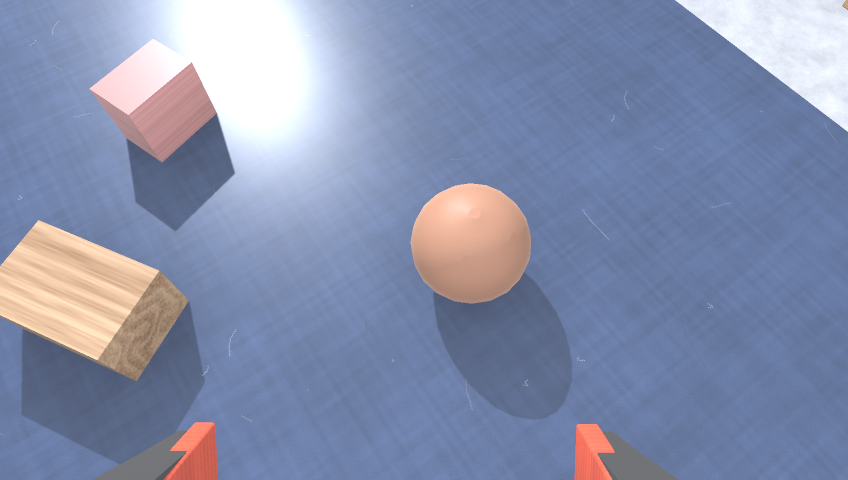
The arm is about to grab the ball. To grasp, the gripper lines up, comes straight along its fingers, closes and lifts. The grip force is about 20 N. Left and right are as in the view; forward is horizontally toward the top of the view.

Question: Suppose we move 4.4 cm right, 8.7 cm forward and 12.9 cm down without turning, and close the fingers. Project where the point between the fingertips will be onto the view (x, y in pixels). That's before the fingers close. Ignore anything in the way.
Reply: [503, 299]

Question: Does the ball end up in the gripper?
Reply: No.

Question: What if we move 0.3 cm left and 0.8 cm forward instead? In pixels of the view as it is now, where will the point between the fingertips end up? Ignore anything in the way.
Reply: [382, 414]

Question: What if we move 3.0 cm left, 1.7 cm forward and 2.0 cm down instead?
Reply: [286, 392]

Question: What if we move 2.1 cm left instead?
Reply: [298, 451]

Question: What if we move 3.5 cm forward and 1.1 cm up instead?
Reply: [396, 284]

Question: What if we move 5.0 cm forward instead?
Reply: [400, 248]
